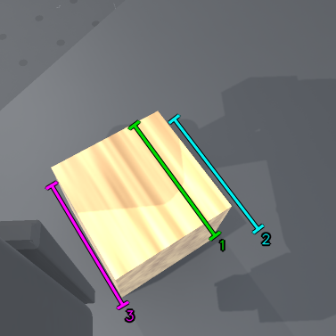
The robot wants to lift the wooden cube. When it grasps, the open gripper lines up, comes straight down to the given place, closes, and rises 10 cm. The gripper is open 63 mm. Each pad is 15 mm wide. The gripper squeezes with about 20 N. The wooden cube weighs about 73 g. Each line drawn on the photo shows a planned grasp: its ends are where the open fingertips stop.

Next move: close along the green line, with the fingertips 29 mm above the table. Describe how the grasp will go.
It's held firmly, and lifts cleanly.
